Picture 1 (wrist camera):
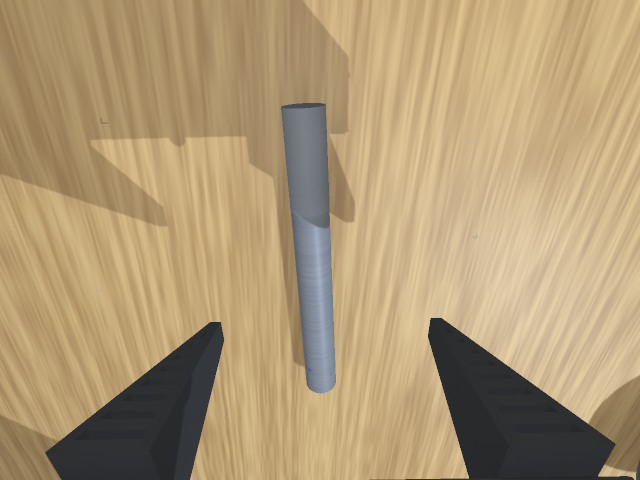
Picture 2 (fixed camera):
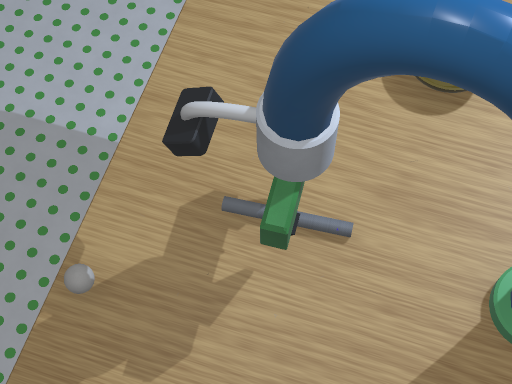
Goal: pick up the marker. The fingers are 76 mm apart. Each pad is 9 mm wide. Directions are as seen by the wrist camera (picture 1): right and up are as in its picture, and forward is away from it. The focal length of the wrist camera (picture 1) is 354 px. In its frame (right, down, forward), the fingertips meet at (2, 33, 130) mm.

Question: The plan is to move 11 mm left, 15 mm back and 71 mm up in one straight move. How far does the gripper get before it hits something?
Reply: All the way

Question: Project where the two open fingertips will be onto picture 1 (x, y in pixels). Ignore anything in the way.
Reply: (175, 125) and (409, 120)

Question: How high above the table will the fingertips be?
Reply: 24 mm

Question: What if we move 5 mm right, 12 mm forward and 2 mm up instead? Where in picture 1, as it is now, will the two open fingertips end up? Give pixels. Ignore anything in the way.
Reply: (242, 319) and (430, 315)

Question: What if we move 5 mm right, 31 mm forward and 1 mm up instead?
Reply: (251, 311) and (417, 308)
